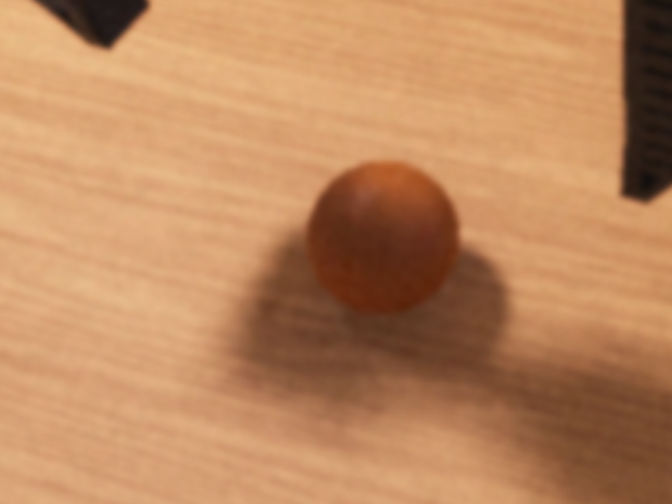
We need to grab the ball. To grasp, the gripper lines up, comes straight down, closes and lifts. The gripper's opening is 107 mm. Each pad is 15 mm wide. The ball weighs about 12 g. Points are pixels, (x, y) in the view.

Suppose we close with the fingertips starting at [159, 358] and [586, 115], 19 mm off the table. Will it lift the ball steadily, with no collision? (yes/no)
yes
